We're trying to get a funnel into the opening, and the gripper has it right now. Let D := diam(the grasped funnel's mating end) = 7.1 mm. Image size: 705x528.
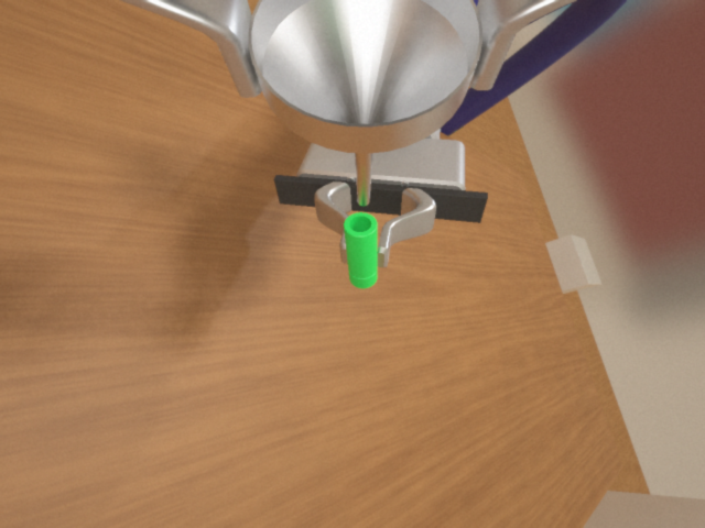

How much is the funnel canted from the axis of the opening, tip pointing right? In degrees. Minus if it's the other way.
-1.0
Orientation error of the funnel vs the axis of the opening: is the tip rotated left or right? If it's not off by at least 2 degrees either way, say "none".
none
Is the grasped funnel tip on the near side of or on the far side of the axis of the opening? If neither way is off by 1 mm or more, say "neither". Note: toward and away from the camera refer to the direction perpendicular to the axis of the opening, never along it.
far side
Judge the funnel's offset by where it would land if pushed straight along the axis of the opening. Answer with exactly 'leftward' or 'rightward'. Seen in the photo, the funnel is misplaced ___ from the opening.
rightward
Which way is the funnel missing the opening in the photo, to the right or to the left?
It's missing it to the right.
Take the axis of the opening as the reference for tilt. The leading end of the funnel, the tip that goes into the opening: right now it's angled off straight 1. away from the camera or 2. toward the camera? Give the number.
1
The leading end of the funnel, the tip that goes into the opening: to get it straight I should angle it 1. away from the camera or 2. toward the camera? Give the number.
2
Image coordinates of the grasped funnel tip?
(363, 200)
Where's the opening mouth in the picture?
(360, 223)
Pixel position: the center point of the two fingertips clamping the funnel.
(364, 73)
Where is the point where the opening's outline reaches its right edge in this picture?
(371, 223)
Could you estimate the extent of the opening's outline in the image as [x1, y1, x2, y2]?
[349, 215, 371, 232]
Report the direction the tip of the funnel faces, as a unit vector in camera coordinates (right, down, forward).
[0.02, 0.30, 0.95]
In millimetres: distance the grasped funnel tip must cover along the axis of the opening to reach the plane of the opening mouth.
10.8 mm
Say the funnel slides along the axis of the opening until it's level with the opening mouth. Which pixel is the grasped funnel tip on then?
(364, 216)
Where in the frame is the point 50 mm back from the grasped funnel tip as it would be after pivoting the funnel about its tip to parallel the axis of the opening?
(359, 99)
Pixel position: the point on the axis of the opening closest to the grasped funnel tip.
(359, 207)
